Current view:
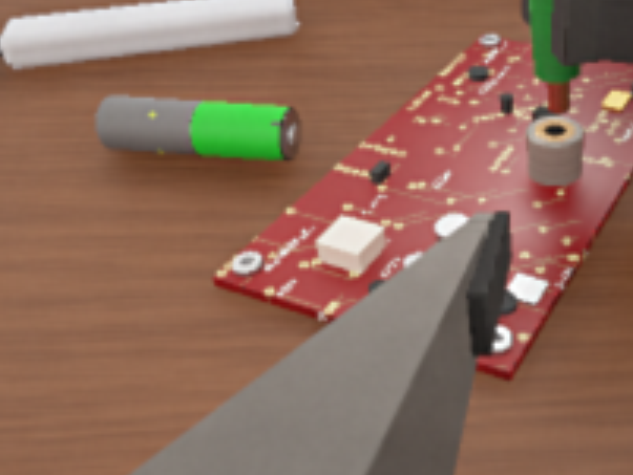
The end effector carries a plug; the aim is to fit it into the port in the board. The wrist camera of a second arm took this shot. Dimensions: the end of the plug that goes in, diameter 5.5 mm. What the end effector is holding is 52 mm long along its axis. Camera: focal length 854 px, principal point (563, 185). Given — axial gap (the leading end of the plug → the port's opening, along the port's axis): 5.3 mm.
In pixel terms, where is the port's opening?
(555, 130)

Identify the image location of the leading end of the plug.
(559, 110)

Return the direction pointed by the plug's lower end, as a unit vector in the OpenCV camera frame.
[0.04, 0.80, 0.60]

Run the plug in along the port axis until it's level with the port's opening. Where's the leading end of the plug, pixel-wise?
(559, 128)

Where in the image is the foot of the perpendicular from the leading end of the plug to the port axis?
(555, 112)

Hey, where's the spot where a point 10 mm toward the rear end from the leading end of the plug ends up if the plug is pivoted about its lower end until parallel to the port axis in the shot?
(559, 74)

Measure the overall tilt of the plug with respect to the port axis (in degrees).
3
